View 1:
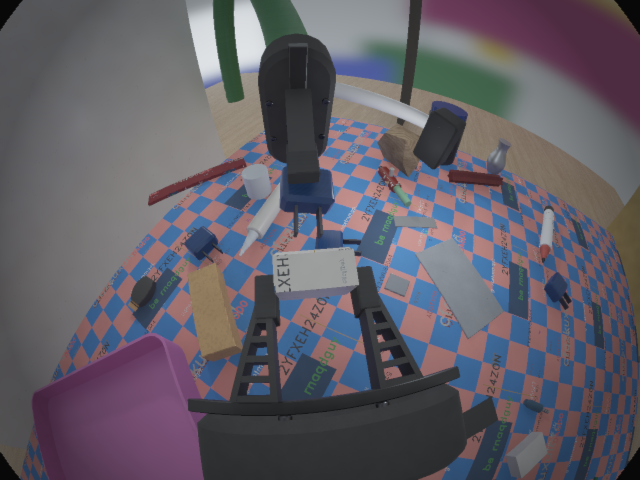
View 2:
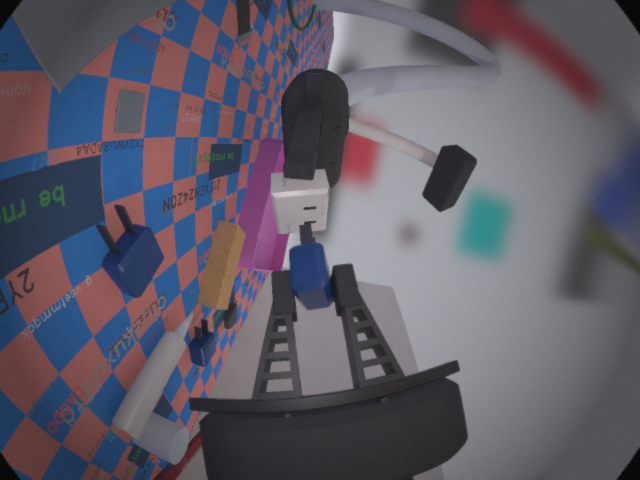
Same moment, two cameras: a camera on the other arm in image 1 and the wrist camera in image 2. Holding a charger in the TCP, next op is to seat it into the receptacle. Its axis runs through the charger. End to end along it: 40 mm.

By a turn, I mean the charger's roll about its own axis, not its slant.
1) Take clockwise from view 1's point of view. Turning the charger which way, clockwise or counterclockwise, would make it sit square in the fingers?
counterclockwise

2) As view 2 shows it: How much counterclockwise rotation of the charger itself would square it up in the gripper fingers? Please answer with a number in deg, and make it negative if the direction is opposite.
-11.0

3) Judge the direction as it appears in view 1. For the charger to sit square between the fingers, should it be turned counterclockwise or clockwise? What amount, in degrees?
counterclockwise, 11.0 deg
